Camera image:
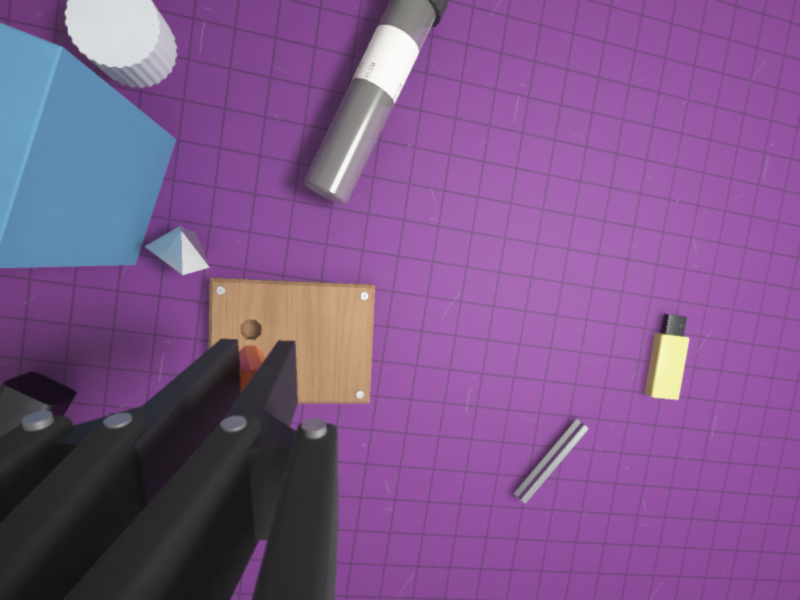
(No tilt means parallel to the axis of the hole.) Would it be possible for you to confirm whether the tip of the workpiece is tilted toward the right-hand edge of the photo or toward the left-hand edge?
It is tilted toward the left-hand edge.
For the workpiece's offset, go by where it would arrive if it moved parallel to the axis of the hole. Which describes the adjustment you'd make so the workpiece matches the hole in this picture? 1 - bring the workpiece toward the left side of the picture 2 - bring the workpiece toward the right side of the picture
1
